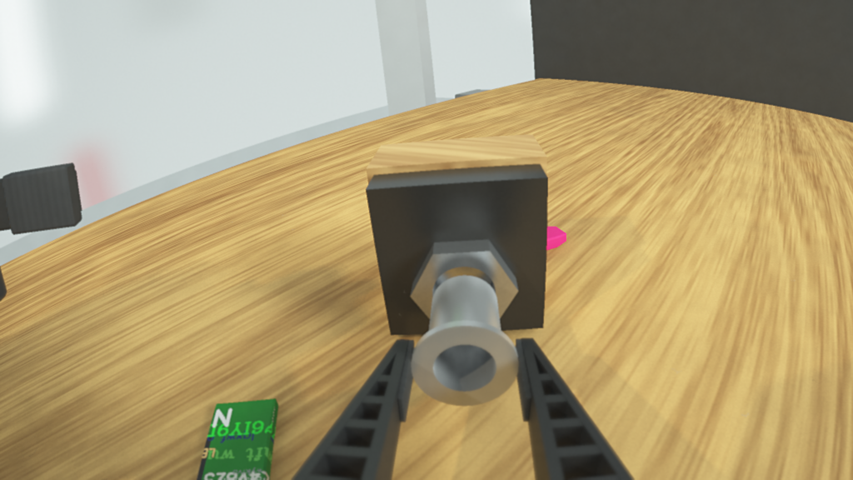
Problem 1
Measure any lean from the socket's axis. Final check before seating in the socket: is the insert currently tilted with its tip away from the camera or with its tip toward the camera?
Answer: It is tilted with its tip 2° away from the camera.

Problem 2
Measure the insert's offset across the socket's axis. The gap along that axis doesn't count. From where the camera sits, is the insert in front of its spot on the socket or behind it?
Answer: in front

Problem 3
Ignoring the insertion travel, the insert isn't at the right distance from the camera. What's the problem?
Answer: It's too close to the camera.
